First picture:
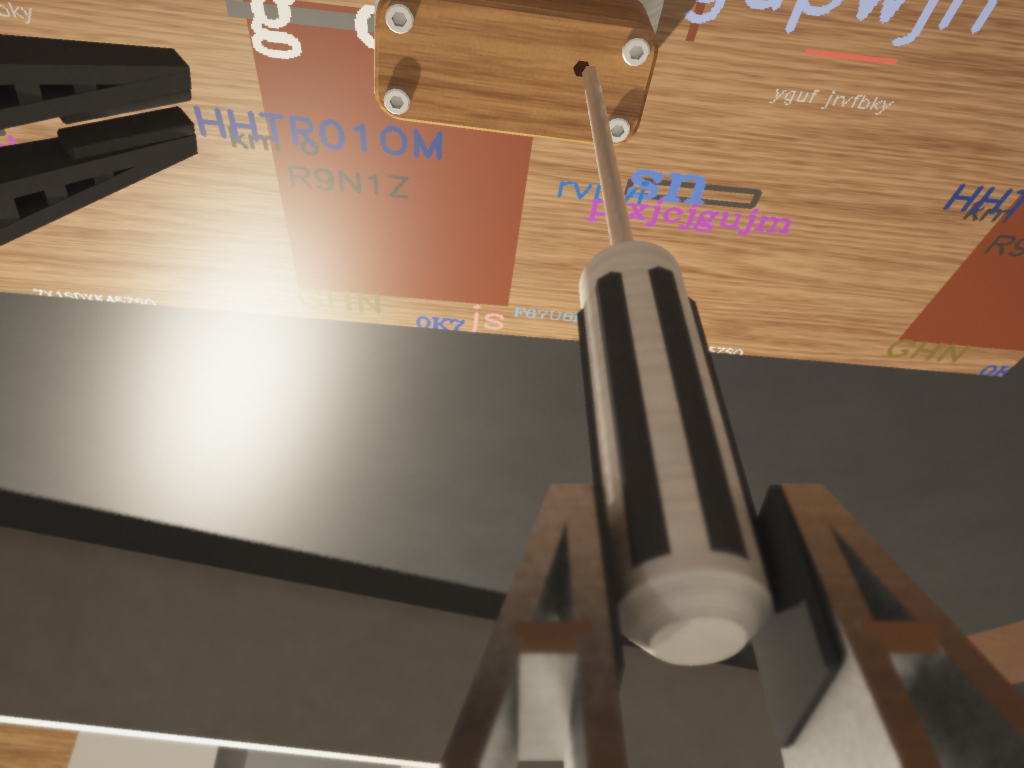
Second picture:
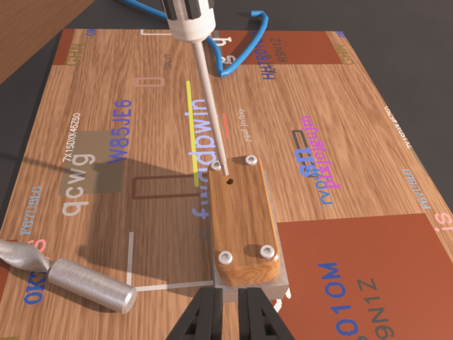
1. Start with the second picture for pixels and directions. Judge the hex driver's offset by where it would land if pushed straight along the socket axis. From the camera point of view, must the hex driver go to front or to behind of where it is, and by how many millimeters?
To front, 1.3 mm

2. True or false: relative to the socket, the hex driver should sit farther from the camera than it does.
False

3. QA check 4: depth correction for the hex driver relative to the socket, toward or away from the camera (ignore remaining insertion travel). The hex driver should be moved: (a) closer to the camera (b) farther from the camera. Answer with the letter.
a

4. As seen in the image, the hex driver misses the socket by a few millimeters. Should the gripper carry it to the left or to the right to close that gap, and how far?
To the right, 1.3 mm

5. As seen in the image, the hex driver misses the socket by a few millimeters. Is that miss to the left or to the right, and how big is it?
To the left, 1.3 mm

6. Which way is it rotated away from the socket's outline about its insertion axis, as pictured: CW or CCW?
CCW

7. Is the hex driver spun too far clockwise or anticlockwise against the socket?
anticlockwise

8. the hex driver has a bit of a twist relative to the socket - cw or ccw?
ccw
